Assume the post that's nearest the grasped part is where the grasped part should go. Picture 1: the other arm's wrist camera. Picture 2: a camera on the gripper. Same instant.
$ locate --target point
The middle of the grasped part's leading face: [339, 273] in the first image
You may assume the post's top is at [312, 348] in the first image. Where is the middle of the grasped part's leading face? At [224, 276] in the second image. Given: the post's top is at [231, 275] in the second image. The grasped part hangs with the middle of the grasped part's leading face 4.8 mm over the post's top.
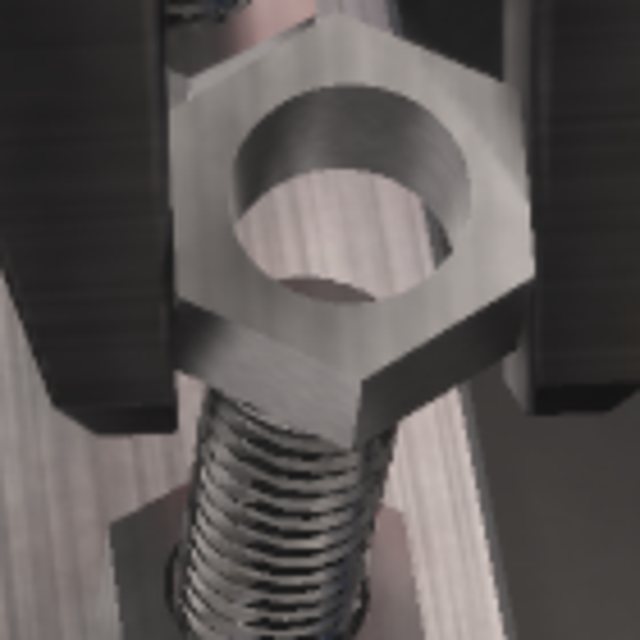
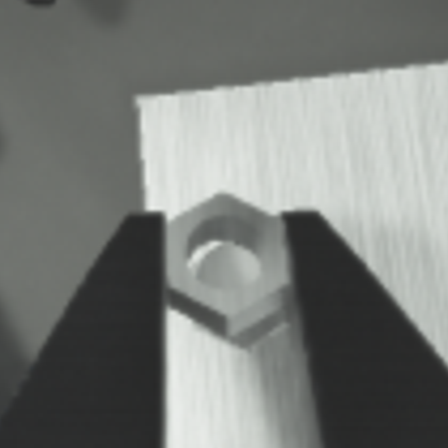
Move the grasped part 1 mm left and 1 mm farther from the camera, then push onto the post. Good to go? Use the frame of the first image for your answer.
Not yet. That move goes the wrong way. Tilt the grasped part's upper end 16° farther from the camera, pivoting on its leading end. Move the grasped part 1 mm left and 1 mm closer to the camera. Then push it straight on.
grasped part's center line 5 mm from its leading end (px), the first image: [344, 227]
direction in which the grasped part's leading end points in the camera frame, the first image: [0.10, 0.27, 0.96]
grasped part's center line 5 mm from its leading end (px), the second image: [225, 262]
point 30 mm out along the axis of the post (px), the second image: [217, 244]
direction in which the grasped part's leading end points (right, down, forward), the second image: [0.08, 0.54, 0.84]
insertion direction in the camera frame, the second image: [0.17, 0.29, 0.94]
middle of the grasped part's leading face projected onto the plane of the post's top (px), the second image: [226, 280]
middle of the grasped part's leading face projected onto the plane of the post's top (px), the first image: [326, 338]
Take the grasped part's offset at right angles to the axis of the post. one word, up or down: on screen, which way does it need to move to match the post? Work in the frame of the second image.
up
